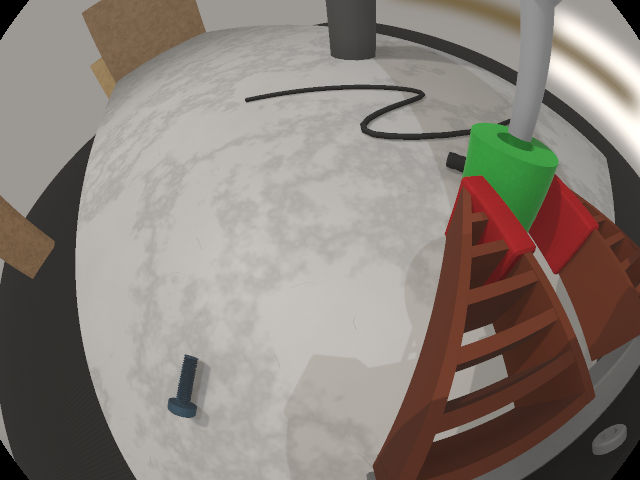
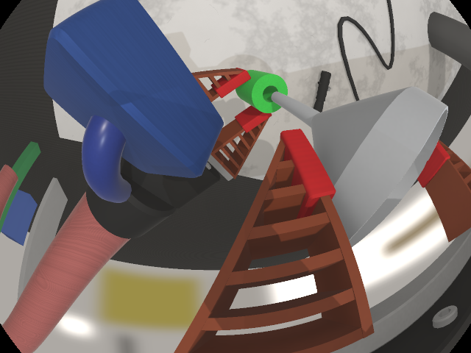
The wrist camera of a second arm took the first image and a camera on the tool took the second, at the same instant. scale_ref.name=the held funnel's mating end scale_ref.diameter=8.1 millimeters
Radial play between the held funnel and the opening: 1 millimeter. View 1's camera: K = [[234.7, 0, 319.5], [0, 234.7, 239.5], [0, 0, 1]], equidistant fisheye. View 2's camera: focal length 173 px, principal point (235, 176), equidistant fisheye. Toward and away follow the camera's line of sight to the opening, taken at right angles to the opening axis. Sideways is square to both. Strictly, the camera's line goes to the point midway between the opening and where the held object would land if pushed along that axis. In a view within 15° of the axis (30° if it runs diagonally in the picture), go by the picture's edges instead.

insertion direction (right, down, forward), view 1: [0.15, 0.69, 0.71]
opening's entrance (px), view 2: (270, 94)
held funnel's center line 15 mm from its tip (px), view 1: (531, 78)
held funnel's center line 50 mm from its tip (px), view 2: (344, 139)
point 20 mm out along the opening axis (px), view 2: (291, 103)
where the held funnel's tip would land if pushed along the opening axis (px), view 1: (518, 138)
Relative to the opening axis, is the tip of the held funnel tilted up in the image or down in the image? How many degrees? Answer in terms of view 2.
up, 2.3°
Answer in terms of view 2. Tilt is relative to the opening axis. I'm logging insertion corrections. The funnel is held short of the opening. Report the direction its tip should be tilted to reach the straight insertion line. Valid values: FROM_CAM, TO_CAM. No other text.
FROM_CAM
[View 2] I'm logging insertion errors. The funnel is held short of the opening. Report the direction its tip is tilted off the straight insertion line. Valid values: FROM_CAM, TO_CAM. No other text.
TO_CAM
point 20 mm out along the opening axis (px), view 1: (528, 59)
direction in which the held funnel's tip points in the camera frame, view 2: [-0.34, -0.63, 0.70]
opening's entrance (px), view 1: (516, 141)
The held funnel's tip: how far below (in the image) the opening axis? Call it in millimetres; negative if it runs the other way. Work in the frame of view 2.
0
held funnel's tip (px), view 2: (276, 96)
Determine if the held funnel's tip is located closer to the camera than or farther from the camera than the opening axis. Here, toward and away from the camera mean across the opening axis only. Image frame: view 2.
farther
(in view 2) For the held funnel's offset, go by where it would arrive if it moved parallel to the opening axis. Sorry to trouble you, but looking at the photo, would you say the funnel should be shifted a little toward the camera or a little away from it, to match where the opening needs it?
toward
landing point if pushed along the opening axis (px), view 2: (275, 96)
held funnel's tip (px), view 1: (519, 135)
